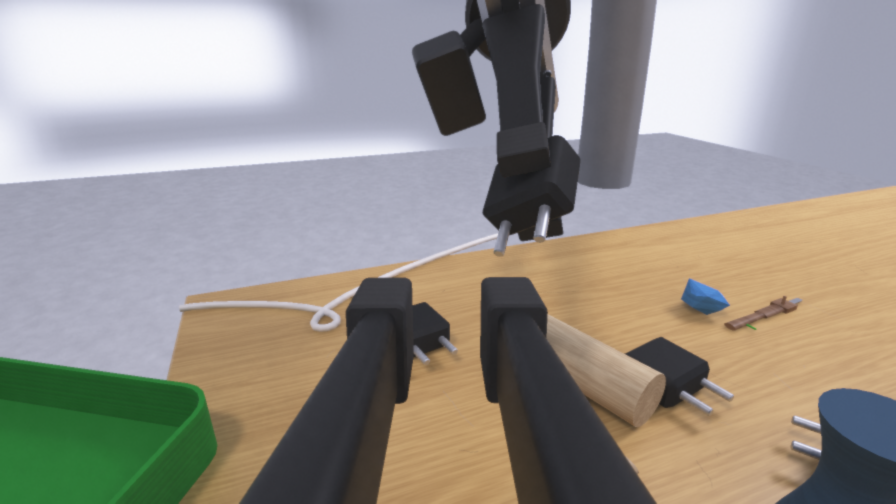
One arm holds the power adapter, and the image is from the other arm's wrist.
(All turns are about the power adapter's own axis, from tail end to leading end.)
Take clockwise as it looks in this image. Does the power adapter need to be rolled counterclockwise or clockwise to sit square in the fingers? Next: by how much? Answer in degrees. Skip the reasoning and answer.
Clockwise, 25°

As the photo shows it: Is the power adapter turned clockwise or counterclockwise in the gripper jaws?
Counterclockwise
